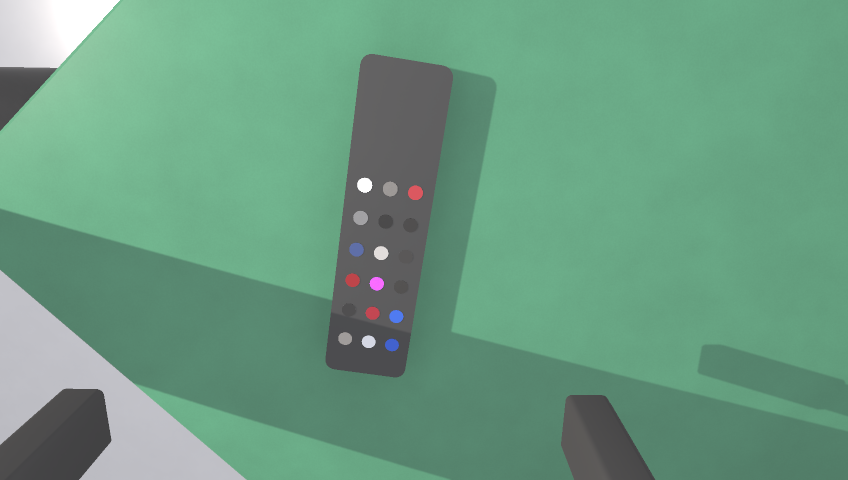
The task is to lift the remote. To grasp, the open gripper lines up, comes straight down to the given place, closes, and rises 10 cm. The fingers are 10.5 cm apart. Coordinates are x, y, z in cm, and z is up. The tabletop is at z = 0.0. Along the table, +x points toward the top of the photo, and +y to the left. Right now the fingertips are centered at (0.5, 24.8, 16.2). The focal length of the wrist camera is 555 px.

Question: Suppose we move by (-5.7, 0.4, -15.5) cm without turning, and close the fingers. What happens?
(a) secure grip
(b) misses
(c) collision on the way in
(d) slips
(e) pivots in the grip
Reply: a
